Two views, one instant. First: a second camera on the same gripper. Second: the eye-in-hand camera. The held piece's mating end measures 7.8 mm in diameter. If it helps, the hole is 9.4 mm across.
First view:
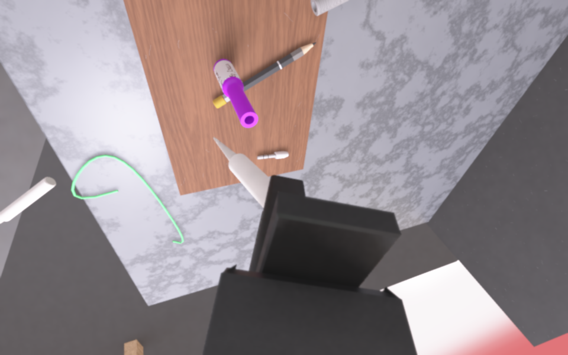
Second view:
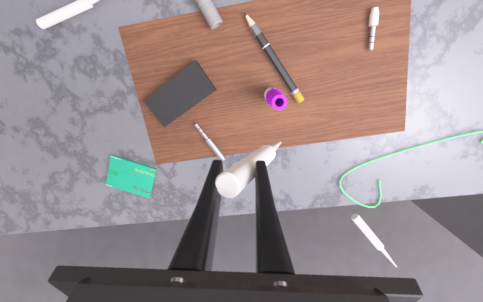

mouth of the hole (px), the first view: (249, 120)
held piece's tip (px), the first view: (214, 137)
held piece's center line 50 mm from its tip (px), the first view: (236, 160)
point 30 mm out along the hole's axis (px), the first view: (259, 139)
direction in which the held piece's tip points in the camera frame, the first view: [-0.48, -0.41, 0.77]
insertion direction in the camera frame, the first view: [-0.35, -0.68, 0.64]
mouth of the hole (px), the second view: (279, 102)
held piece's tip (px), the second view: (280, 142)
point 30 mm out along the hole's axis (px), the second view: (282, 105)
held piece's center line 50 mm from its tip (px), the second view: (268, 152)
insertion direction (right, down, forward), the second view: [0.05, -0.31, 0.95]
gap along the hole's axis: 24.9 mm
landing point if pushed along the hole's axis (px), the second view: (278, 136)
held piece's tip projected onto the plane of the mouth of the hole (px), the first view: (208, 120)
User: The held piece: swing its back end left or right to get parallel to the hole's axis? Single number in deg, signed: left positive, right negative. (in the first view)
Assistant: 11.9
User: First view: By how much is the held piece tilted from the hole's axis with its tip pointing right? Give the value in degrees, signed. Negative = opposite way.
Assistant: -11.9
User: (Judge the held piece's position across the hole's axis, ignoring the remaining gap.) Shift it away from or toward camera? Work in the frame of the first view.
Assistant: Away
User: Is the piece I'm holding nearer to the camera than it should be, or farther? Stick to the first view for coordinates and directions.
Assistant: It's nearer than it should be.
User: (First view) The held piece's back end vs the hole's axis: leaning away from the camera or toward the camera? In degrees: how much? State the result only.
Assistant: toward, 14.2°
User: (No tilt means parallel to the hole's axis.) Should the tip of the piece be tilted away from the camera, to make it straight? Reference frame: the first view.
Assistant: No
